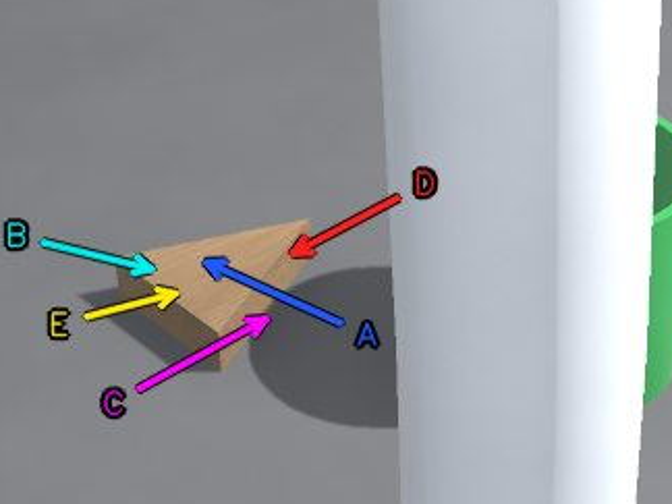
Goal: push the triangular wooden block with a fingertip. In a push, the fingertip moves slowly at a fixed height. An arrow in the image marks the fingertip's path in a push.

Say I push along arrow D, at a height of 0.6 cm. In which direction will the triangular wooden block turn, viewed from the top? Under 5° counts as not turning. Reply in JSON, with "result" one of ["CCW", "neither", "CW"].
{"result": "neither"}
